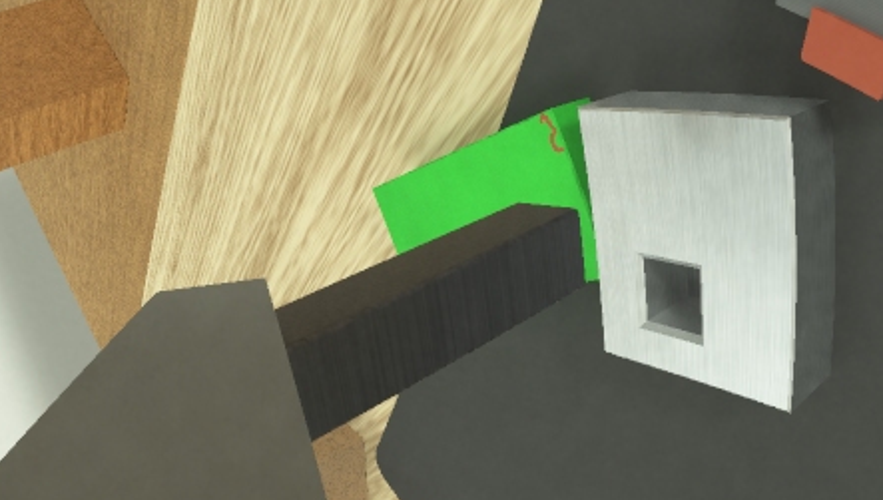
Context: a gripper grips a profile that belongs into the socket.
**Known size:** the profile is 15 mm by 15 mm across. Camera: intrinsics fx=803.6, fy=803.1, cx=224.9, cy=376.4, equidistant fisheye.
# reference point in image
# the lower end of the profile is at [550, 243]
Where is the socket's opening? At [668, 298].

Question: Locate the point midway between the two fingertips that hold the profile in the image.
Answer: [228, 368]

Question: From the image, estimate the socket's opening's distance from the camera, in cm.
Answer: 18.8 cm

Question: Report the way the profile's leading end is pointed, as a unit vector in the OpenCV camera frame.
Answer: [0.83, -0.39, 0.40]

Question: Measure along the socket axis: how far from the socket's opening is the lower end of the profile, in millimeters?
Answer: 36.8 mm

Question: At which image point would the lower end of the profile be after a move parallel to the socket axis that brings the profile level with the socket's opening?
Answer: [659, 193]

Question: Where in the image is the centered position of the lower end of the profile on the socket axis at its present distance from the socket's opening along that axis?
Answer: [564, 360]

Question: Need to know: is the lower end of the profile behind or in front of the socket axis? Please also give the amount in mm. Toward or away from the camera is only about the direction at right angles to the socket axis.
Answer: In front, 11.7 mm

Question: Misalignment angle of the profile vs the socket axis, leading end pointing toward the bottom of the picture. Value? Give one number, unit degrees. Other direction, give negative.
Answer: -2

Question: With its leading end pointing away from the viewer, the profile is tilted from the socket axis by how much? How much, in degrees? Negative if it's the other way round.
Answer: 6

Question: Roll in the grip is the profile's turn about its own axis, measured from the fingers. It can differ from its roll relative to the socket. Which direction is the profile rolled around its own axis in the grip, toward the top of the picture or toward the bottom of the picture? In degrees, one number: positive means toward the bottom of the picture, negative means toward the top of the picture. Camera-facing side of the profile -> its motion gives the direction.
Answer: -14

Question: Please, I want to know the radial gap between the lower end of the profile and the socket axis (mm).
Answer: 24.0 mm

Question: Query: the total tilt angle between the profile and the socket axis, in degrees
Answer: 6°
